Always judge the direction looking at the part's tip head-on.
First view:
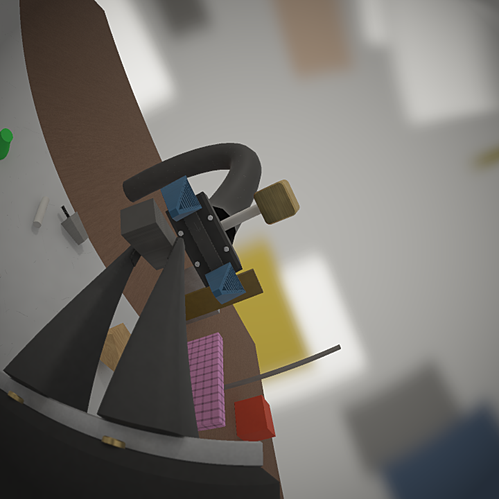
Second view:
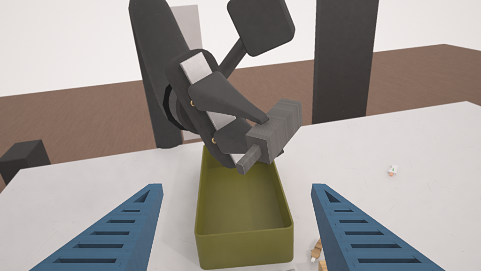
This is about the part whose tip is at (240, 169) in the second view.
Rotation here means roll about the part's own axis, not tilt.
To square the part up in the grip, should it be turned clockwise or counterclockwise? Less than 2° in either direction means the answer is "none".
counterclockwise
